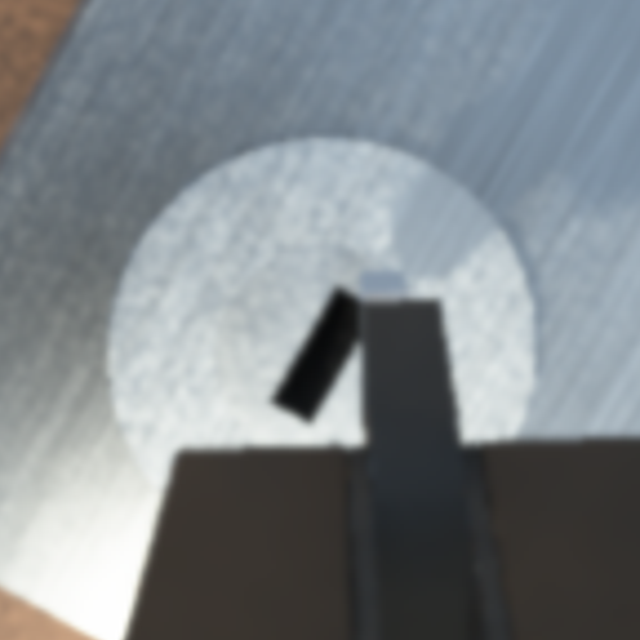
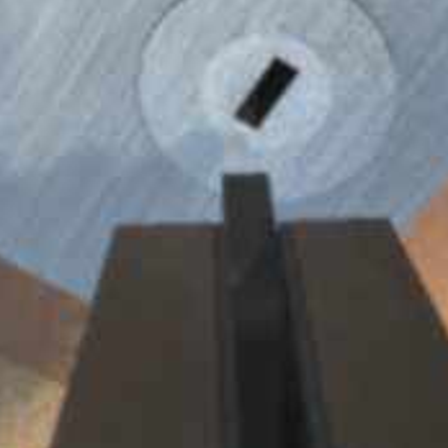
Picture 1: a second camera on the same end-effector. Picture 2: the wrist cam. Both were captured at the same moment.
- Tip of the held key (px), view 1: [381, 289]
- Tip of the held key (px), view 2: [234, 158]
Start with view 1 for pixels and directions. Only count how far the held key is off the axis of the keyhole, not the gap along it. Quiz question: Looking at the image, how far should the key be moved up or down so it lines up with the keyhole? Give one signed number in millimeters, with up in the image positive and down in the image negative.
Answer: -5 mm
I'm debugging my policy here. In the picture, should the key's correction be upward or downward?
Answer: Downward
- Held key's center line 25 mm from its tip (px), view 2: [242, 258]
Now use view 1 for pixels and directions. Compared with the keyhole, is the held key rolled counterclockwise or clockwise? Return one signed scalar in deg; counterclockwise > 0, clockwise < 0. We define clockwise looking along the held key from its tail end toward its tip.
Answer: 32
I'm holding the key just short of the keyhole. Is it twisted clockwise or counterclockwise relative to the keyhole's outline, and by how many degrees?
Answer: Counterclockwise, 32 degrees.
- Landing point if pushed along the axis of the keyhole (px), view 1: [369, 276]
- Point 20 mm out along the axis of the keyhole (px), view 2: [254, 194]
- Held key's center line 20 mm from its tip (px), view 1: [392, 417]
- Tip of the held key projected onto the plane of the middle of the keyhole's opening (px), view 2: [237, 133]
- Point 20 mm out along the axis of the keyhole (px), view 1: [364, 423]
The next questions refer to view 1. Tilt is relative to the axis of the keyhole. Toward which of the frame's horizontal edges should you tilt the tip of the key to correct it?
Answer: Toward the bottom edge
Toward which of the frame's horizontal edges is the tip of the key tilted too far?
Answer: Toward the top edge
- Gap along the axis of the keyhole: 5 mm
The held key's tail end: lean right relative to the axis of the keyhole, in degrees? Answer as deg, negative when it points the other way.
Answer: -6
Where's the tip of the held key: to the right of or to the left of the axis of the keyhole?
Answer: Right
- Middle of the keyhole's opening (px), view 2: [266, 93]
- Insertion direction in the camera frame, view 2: [0.12, -0.61, 0.78]
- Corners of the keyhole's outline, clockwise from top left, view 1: [335, 283], [380, 308], [311, 426], [267, 402]
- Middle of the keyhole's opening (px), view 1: [323, 355]
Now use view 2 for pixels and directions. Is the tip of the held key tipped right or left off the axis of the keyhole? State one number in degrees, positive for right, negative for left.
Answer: -5
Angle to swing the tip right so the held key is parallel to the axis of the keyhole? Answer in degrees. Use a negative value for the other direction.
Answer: 5
